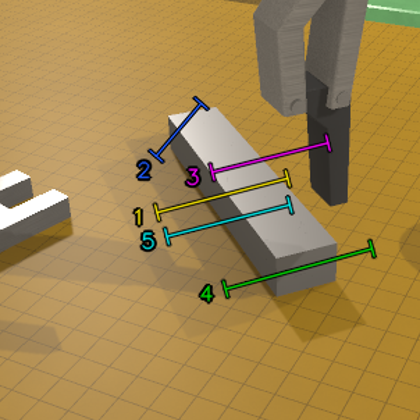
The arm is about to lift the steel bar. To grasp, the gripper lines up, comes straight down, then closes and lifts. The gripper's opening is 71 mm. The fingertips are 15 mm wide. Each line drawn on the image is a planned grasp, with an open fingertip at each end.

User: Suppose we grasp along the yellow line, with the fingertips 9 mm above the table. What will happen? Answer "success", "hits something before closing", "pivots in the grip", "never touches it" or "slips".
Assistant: success
